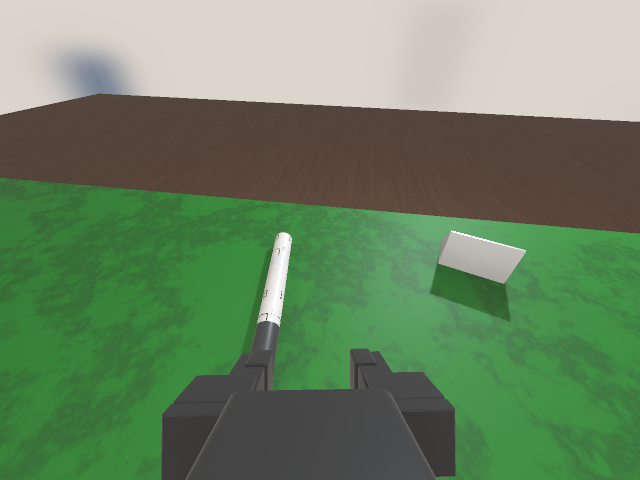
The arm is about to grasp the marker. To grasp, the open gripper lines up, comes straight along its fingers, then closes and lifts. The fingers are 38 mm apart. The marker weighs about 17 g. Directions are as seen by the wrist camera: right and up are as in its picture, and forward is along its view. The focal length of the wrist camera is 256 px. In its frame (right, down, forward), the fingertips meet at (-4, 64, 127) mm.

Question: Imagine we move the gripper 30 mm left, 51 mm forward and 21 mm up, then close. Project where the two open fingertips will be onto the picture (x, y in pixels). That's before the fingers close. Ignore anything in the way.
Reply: (243, 301) and (298, 301)

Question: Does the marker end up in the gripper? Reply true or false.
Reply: false

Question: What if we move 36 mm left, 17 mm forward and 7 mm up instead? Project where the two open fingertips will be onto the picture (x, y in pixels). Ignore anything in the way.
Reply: (213, 342) and (282, 341)

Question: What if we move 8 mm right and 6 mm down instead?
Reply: (289, 380) and (365, 379)

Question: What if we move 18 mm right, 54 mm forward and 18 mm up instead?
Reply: (312, 304) and (365, 304)

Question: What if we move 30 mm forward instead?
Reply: (281, 344) and (343, 343)

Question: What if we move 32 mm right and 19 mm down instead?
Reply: (338, 407) and (414, 406)

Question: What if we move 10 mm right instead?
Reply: (293, 369) and (369, 368)

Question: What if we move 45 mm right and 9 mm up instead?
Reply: (364, 351) and (440, 350)

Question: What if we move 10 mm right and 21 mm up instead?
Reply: (293, 327) and (369, 326)
